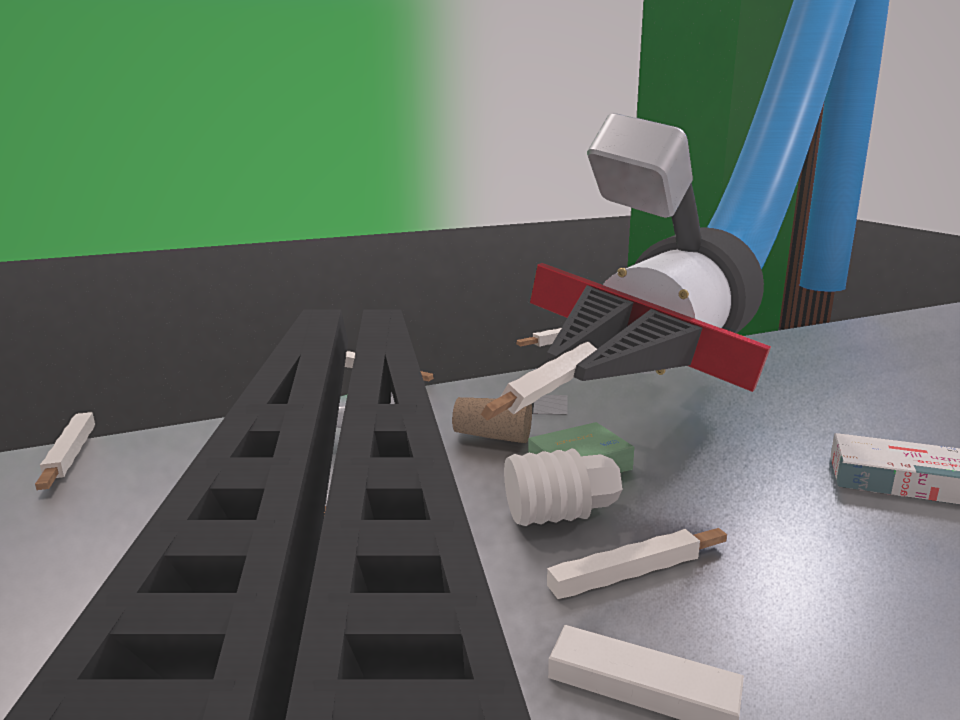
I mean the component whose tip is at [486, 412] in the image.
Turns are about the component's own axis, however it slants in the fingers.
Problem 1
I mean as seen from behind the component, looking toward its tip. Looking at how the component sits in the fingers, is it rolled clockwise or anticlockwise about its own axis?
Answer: Anticlockwise
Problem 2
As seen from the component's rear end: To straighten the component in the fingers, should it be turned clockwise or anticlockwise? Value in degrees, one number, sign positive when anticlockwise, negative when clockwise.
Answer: -18.6
